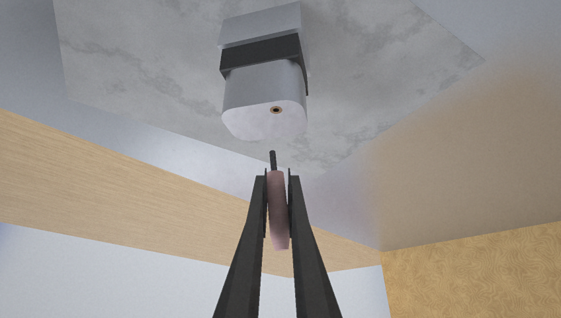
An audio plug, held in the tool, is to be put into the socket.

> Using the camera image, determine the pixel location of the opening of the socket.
(276, 110)
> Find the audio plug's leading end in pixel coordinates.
(272, 151)
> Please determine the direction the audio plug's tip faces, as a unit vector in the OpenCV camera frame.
[-0.09, -0.89, 0.44]
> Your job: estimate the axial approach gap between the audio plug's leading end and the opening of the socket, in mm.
27.9
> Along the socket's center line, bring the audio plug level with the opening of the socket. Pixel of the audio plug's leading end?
(272, 110)
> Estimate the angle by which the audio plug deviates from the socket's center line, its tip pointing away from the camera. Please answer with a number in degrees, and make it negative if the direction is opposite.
-1
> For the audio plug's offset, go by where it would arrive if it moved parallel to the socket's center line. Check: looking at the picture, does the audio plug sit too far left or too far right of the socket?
Too far left
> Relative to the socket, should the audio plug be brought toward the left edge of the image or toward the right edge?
It should be brought toward the right edge.
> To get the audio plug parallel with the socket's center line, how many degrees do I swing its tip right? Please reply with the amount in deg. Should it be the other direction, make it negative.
+5
